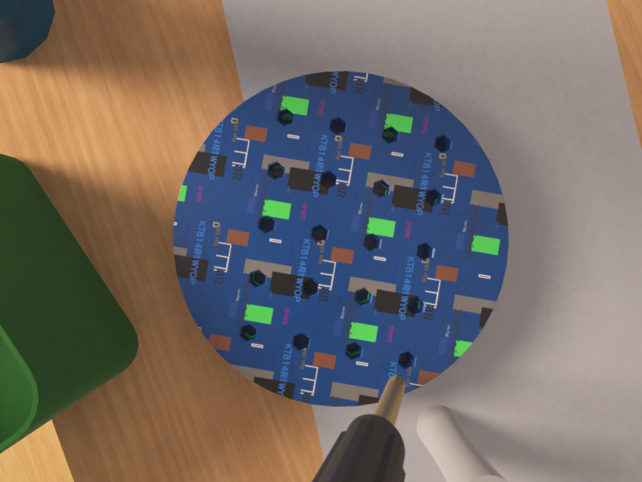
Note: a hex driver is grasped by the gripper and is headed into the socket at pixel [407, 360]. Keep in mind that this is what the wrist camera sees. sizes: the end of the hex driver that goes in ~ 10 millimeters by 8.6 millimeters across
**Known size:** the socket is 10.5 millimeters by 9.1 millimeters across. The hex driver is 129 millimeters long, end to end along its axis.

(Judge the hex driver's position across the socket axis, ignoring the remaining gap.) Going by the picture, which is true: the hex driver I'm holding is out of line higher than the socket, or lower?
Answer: lower
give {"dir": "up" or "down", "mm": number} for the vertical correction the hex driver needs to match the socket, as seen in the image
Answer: {"dir": "up", "mm": 8.6}
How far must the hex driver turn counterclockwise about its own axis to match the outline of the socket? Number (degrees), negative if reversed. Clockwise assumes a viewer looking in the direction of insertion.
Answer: -10
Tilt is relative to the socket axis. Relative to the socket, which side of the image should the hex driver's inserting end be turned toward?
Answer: Left
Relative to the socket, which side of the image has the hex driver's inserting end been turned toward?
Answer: Right
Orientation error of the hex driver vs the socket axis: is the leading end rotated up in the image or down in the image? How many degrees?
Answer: down, 3°
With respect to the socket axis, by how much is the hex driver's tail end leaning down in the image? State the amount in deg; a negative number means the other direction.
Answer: -3
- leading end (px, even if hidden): (397, 383)
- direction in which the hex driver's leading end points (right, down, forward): [0.36, 0.06, 0.93]
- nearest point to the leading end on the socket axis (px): (412, 367)
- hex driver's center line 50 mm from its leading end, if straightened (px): (426, 436)
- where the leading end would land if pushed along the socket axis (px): (392, 375)
